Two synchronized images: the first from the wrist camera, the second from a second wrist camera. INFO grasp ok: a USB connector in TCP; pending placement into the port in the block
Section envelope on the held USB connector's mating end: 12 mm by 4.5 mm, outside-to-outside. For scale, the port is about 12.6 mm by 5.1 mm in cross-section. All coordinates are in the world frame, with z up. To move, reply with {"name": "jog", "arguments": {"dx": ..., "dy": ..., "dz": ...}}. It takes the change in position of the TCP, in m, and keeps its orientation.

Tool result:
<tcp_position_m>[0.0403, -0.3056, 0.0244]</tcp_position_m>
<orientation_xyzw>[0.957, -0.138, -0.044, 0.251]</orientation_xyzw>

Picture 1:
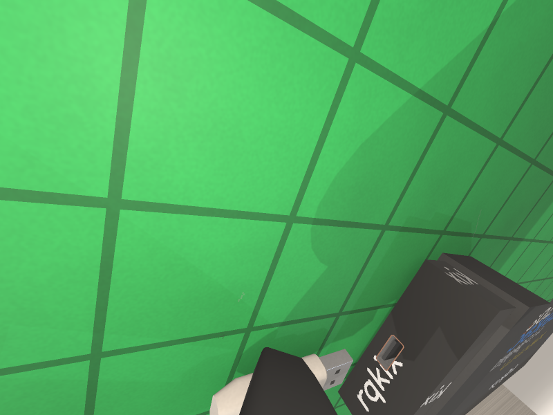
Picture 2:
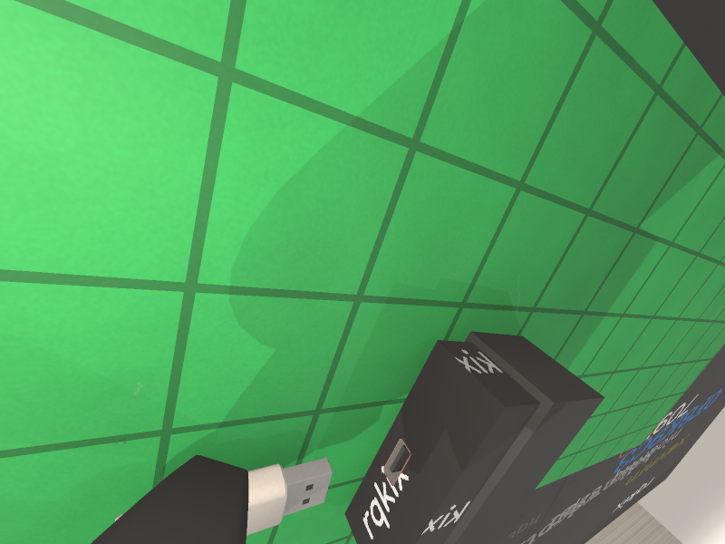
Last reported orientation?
[0.957, -0.138, -0.044, 0.251]
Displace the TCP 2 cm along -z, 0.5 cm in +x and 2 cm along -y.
{"name": "jog", "arguments": {"dx": 0.0050, "dy": -0.0200, "dz": -0.0200}}
